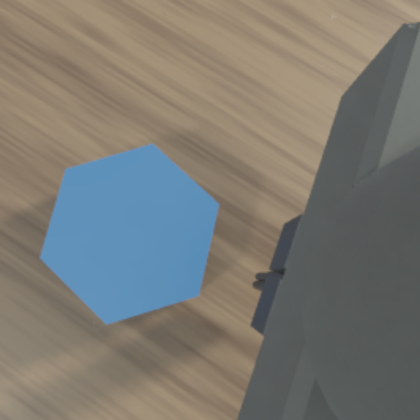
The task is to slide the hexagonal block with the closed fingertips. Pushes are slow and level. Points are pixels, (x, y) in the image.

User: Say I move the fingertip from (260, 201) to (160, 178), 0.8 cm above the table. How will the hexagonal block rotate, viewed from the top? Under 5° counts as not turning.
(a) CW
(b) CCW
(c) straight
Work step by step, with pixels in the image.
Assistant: In the image, it goes mostly left.
The center of mass is at (134, 234).
The push's line passes above the center of mass.
Pushing left, above the center of mass, turns it counterclockwise.
Answer: b
